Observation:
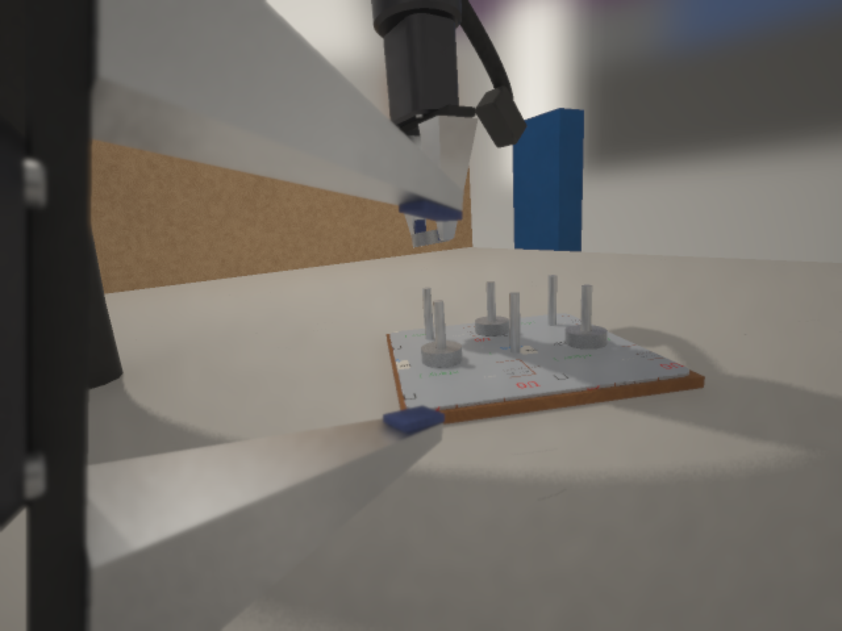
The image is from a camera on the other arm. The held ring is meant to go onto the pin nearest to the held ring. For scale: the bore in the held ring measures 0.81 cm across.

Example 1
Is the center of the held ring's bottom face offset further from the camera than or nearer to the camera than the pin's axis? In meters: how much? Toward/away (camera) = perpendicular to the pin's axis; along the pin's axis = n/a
Can't tell exactly from this view: probably between 0.0160 m nearer and 0.0100 m further. I'd look again from closer, or from another side.

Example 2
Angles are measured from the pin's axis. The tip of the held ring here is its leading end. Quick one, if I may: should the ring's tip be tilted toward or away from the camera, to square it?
Away

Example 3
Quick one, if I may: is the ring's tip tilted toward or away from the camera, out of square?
Toward

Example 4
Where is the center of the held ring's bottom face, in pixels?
(431, 244)

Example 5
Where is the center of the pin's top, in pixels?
(426, 288)

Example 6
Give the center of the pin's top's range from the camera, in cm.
33.2 cm

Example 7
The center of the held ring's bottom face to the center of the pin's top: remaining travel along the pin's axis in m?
0.0359 m

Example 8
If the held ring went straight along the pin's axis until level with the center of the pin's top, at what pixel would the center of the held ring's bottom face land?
(434, 288)
